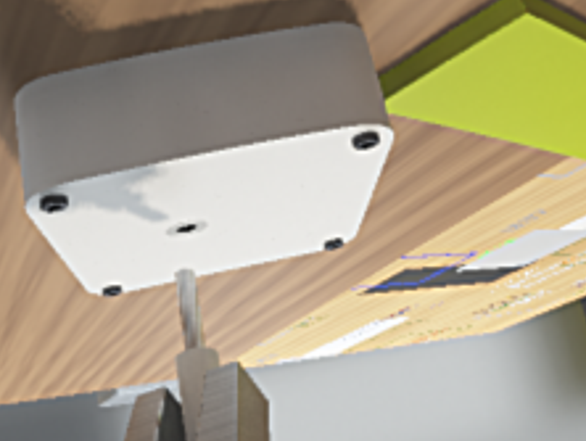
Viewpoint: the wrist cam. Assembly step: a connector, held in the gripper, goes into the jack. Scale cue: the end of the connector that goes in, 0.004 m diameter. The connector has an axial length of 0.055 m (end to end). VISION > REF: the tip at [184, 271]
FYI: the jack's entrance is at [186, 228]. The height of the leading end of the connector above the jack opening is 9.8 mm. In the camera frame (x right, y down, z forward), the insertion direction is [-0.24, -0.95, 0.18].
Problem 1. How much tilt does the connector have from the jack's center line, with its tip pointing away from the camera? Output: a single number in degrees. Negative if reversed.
13

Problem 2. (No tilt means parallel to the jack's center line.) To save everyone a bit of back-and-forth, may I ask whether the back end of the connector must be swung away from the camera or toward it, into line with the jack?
Away

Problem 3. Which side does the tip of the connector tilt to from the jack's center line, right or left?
right

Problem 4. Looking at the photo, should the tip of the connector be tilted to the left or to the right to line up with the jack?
To the left.
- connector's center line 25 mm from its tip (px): [202, 391]
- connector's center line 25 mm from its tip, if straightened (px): [211, 397]

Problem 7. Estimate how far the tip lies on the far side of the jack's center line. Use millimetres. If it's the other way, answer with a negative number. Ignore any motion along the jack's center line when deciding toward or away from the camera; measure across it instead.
-4.0
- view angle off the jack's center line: 71°
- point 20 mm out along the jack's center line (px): [205, 324]
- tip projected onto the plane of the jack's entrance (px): [175, 224]
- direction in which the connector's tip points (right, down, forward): [-0.23, -0.89, 0.39]
